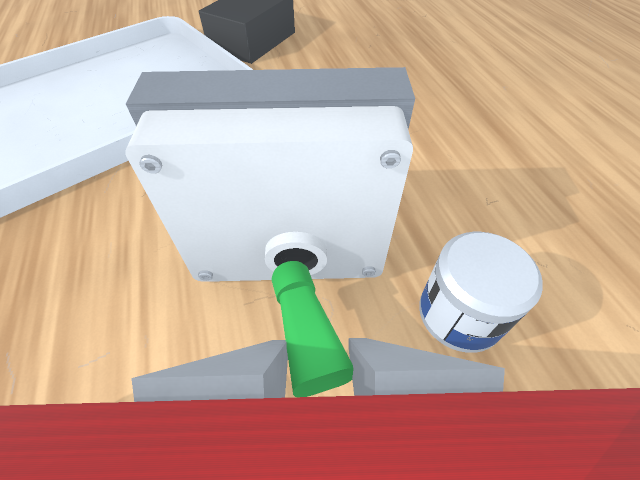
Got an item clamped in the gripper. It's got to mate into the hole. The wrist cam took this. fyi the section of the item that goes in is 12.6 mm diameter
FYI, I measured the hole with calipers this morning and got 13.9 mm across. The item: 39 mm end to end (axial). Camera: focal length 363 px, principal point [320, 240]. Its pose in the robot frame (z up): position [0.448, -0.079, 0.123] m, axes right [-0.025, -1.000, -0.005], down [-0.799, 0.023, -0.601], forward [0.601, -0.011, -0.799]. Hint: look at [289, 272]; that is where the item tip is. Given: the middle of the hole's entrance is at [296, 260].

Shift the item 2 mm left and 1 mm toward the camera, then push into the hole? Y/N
No. That move goes the wrong way. Swing the item's rear end 15° left and 8° away from the camera, pivoting on its tip. Move the item 2 mm right and 1 mm toward the camera. Then slide it straight in.

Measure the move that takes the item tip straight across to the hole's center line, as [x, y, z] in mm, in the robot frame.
[0.0, -2.3, 0.7]

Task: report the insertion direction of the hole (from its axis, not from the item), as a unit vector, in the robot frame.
[1.00, 0.00, 0.00]

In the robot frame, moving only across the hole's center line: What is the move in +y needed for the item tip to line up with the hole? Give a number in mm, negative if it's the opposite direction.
-2

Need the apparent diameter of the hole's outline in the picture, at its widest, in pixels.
41

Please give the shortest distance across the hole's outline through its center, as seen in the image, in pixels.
23

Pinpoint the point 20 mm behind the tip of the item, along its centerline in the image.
[305, 323]

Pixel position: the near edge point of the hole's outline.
[296, 248]

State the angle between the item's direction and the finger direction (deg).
39

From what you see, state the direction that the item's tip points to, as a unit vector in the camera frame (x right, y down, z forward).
[-0.30, -0.69, 0.66]

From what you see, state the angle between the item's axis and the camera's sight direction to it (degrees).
52

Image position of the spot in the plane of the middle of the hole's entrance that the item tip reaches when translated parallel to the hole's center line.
[289, 262]
